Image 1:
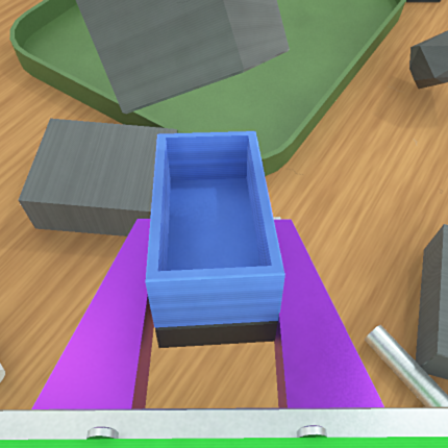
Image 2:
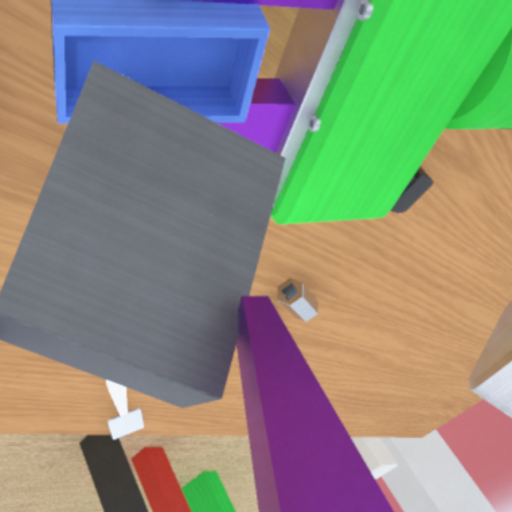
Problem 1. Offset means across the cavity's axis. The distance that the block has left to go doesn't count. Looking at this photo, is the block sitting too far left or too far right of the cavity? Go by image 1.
It's sitting too far right.
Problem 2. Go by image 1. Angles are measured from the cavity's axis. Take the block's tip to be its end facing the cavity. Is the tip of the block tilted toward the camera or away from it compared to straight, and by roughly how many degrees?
Toward the camera, 23°
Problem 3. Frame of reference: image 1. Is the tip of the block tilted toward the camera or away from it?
toward
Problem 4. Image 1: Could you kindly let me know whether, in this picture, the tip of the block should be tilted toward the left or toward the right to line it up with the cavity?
The tip should be tilted toward the left.
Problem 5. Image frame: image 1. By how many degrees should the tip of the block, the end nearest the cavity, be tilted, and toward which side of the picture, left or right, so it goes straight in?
18° to the left
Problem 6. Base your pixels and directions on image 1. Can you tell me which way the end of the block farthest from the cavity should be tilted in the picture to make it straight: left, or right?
Right
